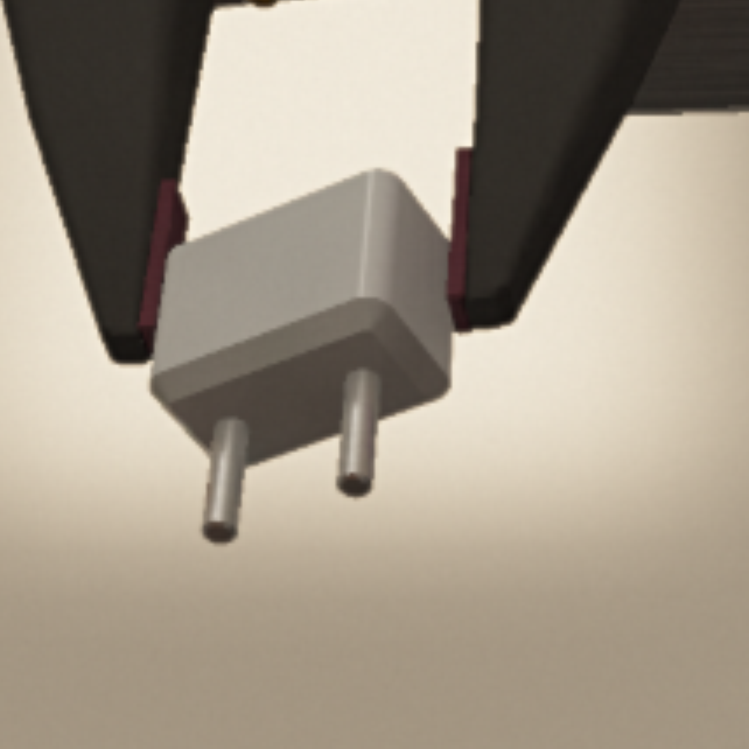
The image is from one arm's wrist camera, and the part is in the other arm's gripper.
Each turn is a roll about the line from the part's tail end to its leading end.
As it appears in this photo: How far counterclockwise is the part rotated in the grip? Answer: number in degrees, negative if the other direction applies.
19
